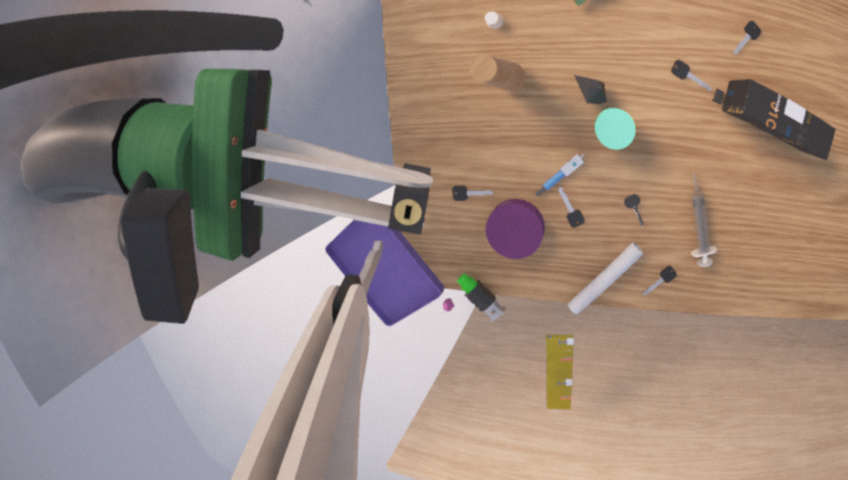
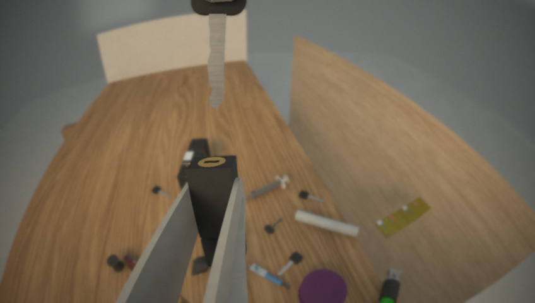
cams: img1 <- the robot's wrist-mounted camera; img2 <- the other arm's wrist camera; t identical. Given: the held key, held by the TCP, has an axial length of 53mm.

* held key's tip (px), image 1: (379, 243)
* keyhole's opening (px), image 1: (407, 212)
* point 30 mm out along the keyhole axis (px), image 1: (401, 239)
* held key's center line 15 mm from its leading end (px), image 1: (371, 263)
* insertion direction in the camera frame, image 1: [0.00, -0.41, 0.91]
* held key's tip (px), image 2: (215, 107)
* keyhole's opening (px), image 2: (211, 161)
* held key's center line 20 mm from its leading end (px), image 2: (215, 52)
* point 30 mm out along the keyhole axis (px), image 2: (204, 90)
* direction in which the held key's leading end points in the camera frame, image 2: [-0.05, 0.94, 0.35]
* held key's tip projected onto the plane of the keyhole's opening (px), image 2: (221, 168)
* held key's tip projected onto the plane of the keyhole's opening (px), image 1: (387, 221)
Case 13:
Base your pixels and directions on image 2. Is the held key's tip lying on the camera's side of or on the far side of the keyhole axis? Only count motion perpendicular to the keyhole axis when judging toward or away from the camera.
camera's side
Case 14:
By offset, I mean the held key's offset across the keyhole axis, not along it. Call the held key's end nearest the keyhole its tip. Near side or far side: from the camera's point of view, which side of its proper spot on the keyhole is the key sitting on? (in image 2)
Near side
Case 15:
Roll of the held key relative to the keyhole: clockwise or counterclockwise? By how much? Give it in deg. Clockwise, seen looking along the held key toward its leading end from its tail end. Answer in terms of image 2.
14 degrees counterclockwise
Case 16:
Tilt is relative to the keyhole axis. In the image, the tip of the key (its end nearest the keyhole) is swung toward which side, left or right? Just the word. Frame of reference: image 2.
left
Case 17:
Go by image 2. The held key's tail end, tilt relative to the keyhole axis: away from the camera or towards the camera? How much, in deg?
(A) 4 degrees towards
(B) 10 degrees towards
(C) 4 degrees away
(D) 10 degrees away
A
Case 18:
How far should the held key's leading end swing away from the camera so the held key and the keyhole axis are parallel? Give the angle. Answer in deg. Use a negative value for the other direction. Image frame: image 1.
5
